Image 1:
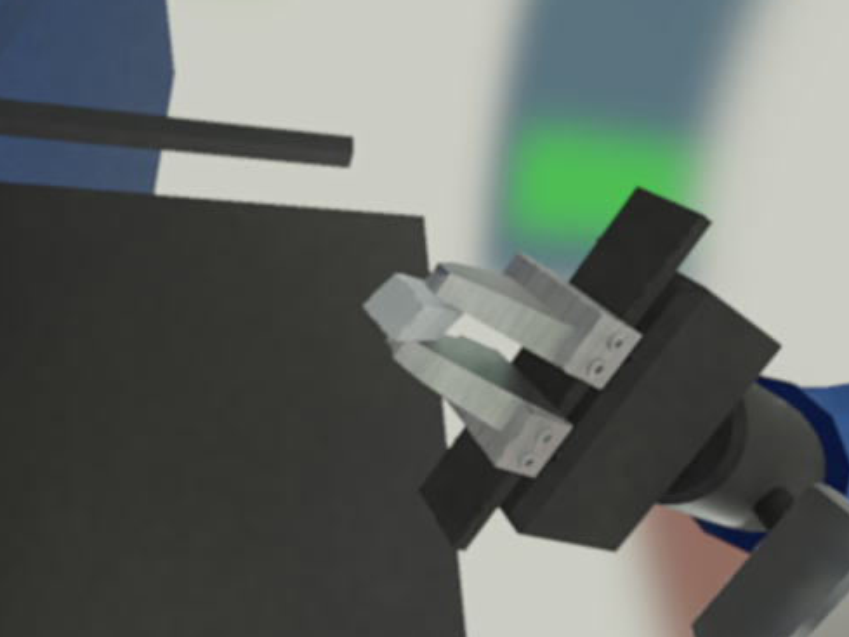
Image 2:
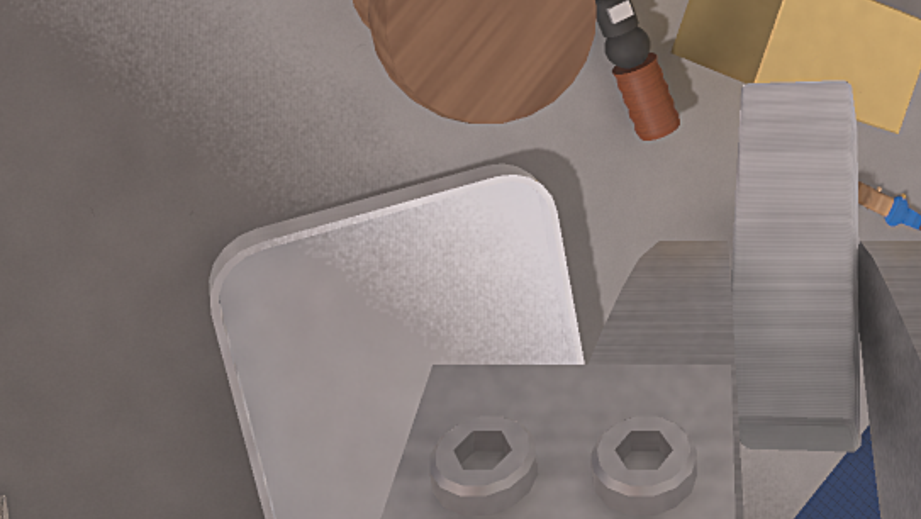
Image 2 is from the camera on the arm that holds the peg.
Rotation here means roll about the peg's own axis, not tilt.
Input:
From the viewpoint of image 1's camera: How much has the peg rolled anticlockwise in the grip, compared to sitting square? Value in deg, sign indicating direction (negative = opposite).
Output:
-10
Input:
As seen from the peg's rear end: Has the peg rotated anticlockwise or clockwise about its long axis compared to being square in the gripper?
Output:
Anticlockwise
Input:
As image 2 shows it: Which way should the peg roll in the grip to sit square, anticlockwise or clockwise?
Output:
Clockwise
